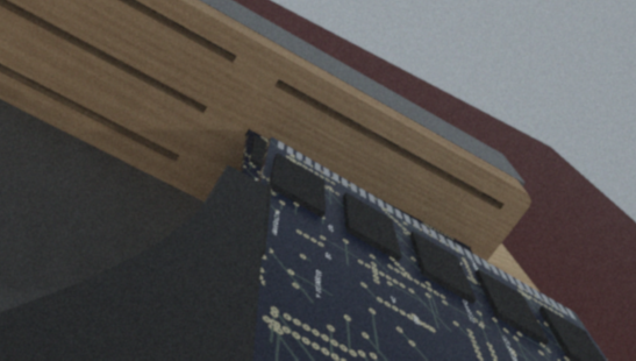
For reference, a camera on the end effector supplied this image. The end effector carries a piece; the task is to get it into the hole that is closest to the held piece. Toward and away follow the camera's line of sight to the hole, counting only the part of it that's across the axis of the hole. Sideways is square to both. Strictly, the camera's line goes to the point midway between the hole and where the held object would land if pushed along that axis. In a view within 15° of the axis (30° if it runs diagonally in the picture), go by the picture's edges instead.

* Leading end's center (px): (424, 229)
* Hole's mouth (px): (393, 147)
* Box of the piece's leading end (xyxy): [273, 139, 568, 315]
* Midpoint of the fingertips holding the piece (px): (467, 360)
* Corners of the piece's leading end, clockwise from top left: (277, 139), (568, 308), (564, 315), (273, 146)
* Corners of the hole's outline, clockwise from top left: (281, 80), (502, 202), (497, 208), (277, 87)
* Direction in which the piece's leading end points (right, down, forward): [0.02, -0.22, 0.98]
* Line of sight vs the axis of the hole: 25°
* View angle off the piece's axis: 27°
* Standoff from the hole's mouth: 44.7 mm
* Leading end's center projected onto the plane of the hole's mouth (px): (389, 139)
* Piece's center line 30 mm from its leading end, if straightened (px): (465, 334)

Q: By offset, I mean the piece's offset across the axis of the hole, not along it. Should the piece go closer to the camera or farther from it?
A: Farther

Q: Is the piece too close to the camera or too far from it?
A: Too close

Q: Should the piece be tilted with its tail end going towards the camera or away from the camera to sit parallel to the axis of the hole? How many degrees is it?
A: Away, 6°

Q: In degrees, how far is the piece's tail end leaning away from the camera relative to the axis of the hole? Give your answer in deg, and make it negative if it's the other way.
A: -6

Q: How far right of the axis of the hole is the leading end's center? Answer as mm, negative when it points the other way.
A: -0.3

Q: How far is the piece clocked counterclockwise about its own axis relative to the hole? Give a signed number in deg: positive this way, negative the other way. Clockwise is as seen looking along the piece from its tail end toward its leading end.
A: 0
